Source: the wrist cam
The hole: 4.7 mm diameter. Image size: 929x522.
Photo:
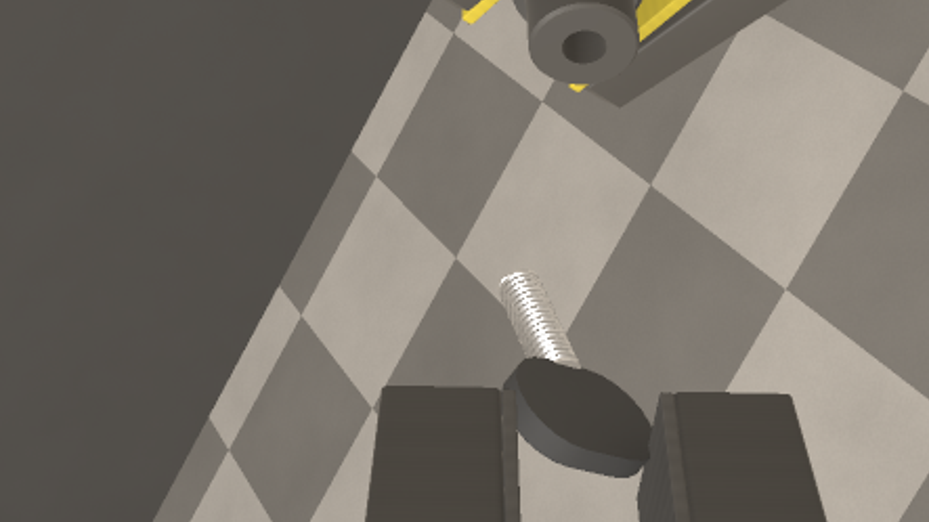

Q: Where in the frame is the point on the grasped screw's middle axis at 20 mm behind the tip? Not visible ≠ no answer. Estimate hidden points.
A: [597, 459]
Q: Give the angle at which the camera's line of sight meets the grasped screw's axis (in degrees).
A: 48.1 degrees
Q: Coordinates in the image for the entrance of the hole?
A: [584, 47]
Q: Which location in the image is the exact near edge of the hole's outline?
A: [583, 30]
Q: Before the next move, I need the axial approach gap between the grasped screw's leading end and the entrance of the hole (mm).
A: 30 mm
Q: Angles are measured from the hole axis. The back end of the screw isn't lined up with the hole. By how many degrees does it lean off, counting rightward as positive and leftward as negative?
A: +16.6°
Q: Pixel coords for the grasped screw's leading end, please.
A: [518, 284]
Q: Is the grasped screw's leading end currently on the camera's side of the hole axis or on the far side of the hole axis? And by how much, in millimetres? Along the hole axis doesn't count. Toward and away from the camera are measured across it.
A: far side, 1 mm
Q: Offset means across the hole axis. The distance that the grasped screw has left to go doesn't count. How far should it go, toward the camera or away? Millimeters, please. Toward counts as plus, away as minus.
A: +1 mm
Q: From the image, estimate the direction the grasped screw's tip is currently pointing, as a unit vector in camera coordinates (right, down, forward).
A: [-0.27, -0.56, 0.78]
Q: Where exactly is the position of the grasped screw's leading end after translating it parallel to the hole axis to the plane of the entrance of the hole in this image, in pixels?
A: [508, 58]
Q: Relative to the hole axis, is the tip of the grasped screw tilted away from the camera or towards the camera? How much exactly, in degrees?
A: away, 5.2 degrees
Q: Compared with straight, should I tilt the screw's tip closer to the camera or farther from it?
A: Closer to the camera.
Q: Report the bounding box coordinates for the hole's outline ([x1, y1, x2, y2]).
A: [561, 30, 607, 63]
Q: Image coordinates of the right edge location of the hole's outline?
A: [607, 45]
